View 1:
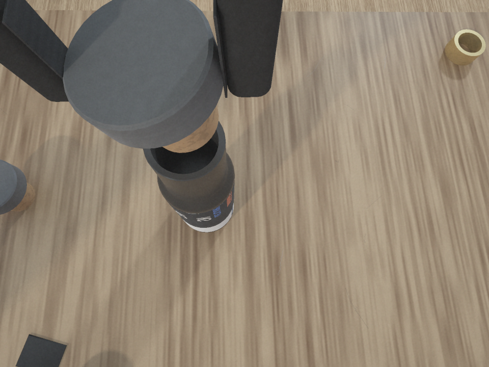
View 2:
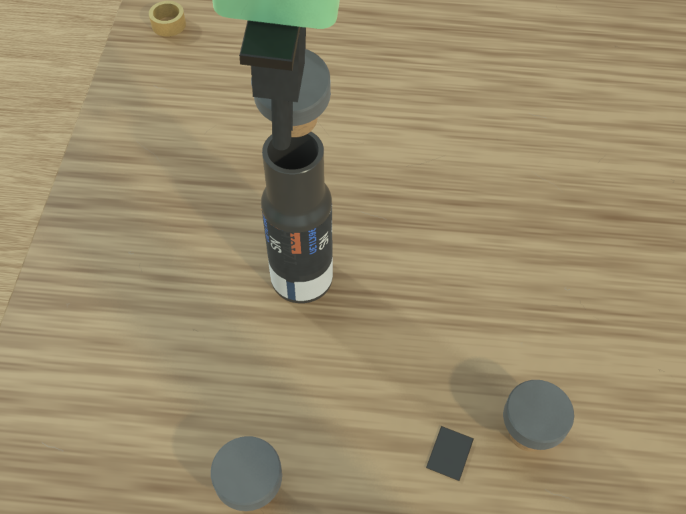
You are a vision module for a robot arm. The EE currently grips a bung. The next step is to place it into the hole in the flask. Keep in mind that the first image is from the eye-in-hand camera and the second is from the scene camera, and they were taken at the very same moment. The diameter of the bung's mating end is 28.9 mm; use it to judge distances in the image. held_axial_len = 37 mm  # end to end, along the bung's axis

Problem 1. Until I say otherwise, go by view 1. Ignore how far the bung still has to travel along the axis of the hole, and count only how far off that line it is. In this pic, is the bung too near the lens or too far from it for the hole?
Too near
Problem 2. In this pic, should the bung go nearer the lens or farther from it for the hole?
Farther
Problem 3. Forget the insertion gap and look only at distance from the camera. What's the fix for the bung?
Move it away from the camera.
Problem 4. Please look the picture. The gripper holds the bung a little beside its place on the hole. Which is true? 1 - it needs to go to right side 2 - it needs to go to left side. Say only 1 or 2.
2
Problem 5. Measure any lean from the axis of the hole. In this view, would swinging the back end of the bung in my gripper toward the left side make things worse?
Yes
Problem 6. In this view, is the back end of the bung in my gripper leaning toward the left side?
Yes
